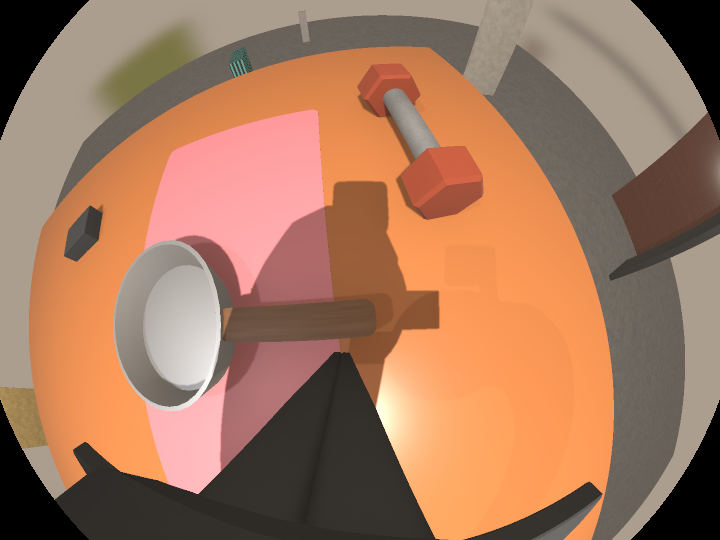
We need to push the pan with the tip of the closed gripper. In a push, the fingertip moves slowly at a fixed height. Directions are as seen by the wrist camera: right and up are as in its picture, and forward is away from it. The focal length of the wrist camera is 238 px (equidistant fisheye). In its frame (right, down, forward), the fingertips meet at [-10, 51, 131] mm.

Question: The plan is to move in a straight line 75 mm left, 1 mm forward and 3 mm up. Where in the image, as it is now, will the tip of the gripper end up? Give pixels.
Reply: [227, 345]

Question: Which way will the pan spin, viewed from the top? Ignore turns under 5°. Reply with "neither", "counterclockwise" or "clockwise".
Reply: neither

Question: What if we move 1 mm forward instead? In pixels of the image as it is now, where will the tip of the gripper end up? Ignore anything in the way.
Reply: [342, 357]

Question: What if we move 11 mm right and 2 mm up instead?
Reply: [360, 355]

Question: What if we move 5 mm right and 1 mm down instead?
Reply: [350, 359]

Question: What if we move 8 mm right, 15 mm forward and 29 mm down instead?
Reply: [356, 389]

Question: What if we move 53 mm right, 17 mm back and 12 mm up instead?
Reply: [441, 344]
